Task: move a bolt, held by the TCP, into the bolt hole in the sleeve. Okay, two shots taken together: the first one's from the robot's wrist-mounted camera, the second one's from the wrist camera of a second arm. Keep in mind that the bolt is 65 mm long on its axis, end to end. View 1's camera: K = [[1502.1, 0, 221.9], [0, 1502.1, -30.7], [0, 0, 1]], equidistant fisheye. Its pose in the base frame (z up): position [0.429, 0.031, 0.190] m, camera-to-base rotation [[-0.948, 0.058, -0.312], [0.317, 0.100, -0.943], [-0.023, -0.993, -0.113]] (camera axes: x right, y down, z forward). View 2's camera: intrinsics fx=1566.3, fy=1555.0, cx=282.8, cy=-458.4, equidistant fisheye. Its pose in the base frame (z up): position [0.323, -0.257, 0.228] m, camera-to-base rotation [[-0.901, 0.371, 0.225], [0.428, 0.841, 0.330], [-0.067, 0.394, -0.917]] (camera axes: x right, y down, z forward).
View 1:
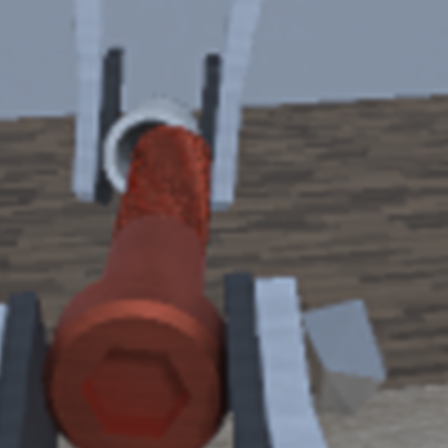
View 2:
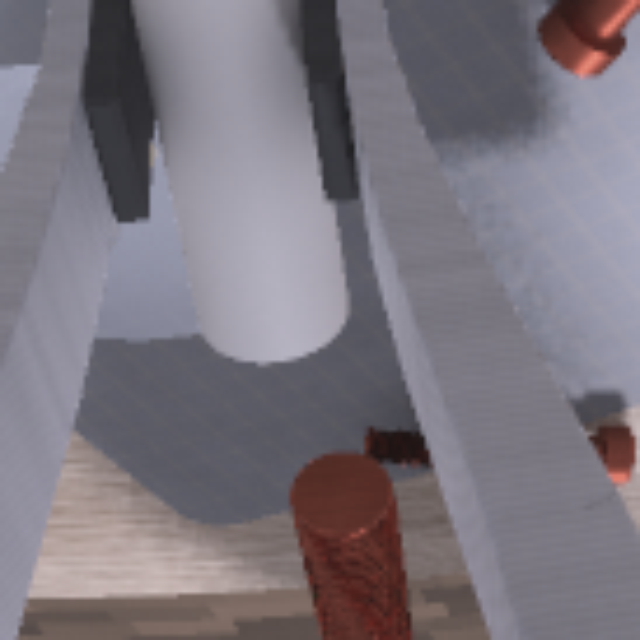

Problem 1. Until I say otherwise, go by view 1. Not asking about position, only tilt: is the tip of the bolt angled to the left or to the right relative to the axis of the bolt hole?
Right
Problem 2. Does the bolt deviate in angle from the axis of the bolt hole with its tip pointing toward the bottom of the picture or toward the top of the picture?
Up
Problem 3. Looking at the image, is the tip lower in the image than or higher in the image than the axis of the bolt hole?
Higher
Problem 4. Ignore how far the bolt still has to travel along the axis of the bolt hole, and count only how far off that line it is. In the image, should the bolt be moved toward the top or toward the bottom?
Bottom
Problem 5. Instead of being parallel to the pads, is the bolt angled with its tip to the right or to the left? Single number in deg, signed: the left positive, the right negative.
-1
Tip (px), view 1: (172, 162)
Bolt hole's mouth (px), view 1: (151, 156)
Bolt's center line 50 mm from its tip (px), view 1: (146, 323)
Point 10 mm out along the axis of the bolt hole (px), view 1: (148, 162)
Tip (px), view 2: (341, 491)
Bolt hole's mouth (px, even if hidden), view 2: (273, 312)
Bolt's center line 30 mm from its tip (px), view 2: (364, 617)
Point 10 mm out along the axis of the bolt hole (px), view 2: (288, 391)
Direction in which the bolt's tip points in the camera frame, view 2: [-0.11, -0.90, -0.43]
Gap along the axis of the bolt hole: 2.32 cm
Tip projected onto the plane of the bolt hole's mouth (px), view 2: (312, 319)
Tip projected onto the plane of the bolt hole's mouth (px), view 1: (175, 148)
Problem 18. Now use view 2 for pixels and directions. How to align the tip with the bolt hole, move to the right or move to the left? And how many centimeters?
Left, 0.31 cm
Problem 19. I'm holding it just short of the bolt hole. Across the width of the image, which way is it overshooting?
To the right.
